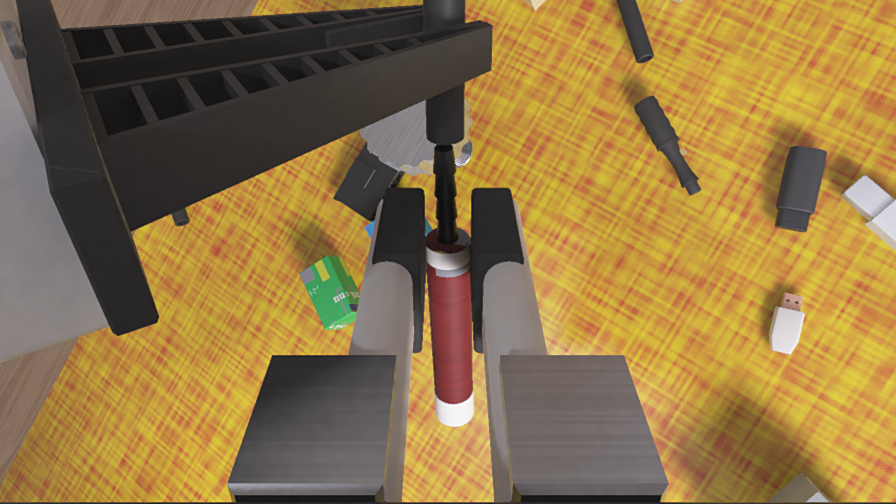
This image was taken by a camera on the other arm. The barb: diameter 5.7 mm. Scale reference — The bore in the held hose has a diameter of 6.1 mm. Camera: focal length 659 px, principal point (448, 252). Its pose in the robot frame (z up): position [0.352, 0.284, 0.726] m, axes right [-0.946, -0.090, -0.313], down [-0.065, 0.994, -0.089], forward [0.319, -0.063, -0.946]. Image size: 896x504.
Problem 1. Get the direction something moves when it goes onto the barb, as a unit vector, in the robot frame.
[0.11, 0.74, -0.66]

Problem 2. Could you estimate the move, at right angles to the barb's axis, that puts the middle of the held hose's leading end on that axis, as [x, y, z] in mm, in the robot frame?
[0.0, 1.0, 1.1]

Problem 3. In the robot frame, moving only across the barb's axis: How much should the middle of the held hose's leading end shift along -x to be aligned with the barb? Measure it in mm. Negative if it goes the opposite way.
0.0

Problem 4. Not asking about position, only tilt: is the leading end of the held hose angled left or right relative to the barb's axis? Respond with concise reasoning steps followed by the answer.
Leading end at (445, 137)
20 mm back along its center line: (444, 51)
If it were straight, that would be at (442, 54)
The difference has a component of 2.8 px right
At about 4.65 px/mm, that's 2.8 / 4.65 = 0.6 mm
Its tail end leans asin(0.6 / 20) = 2° that way, so its leading end points left
=> Left

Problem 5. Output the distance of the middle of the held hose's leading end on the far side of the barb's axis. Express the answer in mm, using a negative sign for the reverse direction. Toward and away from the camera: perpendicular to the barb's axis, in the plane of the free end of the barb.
1.5

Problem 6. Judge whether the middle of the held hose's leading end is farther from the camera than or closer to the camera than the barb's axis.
Farther

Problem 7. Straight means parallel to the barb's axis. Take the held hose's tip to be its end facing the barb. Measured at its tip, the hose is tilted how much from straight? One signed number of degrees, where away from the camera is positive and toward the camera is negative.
-5°

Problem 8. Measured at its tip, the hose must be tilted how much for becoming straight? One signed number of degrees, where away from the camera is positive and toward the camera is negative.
+5°
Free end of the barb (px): (443, 147)
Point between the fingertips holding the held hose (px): (469, 35)
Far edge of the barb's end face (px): (443, 143)
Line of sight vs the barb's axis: 61 degrees
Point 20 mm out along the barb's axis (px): (440, 64)
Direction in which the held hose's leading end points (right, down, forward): [0.00, 0.84, 0.55]
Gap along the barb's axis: 1.7 mm
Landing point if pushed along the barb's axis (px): (445, 144)
